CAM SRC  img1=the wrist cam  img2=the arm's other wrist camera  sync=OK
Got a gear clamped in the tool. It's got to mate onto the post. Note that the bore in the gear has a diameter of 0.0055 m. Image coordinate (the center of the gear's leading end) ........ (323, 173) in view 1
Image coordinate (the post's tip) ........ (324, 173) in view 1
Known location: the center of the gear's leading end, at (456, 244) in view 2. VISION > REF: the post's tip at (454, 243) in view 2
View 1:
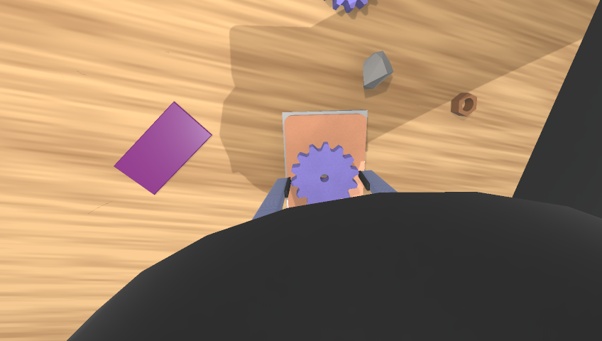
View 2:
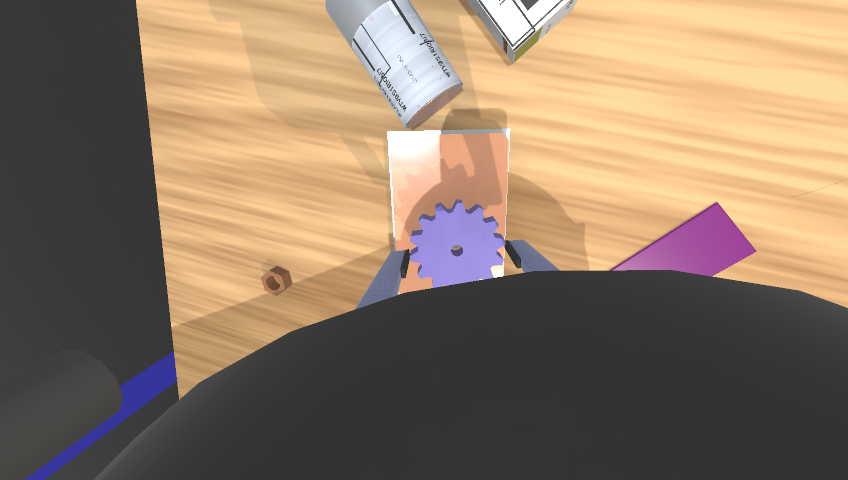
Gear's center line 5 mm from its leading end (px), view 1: (324, 176)
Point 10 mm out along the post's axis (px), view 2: (455, 250)
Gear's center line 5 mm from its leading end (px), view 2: (456, 247)
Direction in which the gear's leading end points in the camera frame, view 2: [0.02, -0.30, 0.95]
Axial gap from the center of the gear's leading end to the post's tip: 1 mm
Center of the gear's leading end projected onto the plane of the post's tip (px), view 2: (455, 243)
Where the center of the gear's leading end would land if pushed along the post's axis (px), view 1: (323, 173)
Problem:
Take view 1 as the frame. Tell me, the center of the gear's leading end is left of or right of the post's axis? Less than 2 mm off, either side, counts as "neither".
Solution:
neither
